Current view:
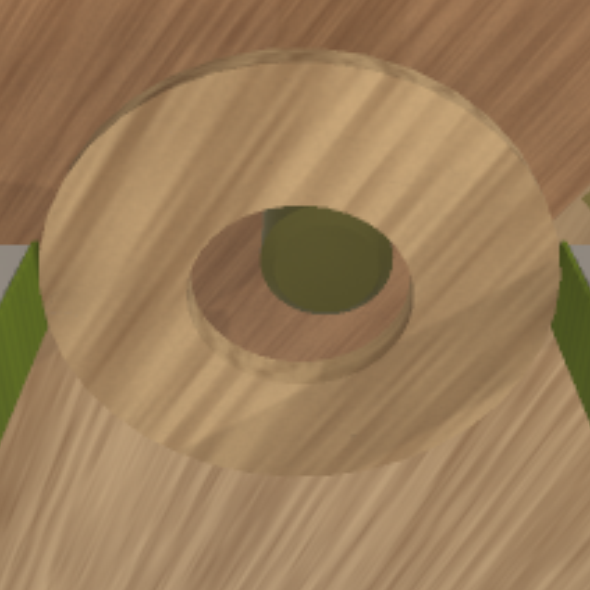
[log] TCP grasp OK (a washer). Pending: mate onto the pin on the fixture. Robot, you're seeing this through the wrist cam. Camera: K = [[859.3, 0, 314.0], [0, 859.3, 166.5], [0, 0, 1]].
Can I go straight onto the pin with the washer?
Not yet. Swing the washer's back end 2° towards the camera, pivoting on its leading end. Move the washer 3.5 mm right and 4.5 mm away from the camera. Then slide it straight on.
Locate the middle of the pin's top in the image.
(327, 269)
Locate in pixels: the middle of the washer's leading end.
(300, 279)
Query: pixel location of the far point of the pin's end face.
(327, 312)
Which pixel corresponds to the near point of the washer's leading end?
(292, 47)
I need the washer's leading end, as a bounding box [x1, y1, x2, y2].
[48, 47, 550, 452]
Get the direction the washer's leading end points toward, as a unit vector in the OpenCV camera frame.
[-0.01, -0.50, 0.86]
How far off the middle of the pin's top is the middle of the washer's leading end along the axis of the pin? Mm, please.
8.4 mm
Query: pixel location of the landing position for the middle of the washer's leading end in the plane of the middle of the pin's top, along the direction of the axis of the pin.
(300, 242)
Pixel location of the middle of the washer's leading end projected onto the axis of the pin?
(328, 307)
